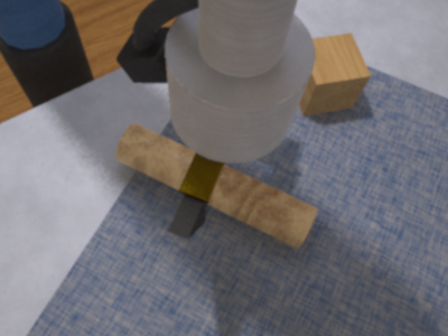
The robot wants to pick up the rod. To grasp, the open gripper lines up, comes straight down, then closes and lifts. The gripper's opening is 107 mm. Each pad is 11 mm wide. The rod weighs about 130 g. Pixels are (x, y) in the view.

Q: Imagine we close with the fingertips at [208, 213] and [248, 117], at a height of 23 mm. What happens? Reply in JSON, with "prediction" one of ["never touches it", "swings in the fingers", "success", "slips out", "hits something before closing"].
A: {"prediction": "success"}
